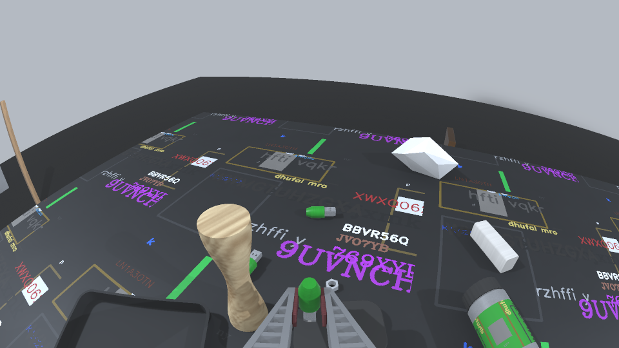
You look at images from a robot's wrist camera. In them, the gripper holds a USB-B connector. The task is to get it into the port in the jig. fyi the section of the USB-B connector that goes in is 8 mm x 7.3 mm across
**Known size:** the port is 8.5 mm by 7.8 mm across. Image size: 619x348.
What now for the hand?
It's lined up and straight, so slide it straight in.
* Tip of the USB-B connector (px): (309, 315)
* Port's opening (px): (309, 316)
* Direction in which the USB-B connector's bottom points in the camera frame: [0.01, 0.88, 0.48]
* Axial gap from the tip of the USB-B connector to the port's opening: 1.1 mm
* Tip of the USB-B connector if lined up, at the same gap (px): (309, 315)
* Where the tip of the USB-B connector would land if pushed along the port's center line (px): (309, 316)
